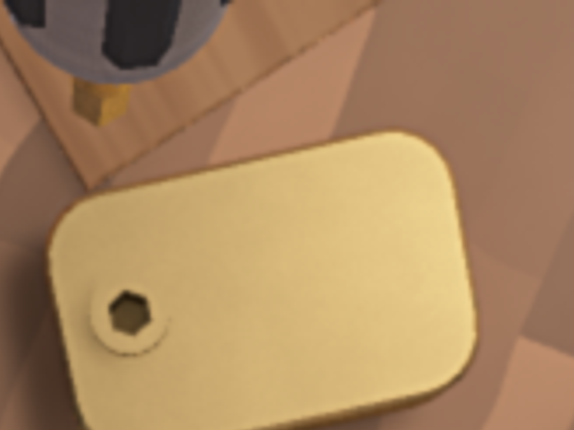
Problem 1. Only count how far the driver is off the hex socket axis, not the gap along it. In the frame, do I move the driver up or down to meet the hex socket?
down

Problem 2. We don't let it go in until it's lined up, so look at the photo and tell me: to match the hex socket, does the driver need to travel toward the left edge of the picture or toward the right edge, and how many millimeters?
Toward the right edge, 4 mm

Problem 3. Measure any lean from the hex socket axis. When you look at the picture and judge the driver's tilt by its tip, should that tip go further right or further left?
The tip should go further right.

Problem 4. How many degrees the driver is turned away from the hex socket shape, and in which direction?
12° clockwise

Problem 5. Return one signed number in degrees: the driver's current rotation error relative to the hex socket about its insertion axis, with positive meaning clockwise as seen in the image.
12
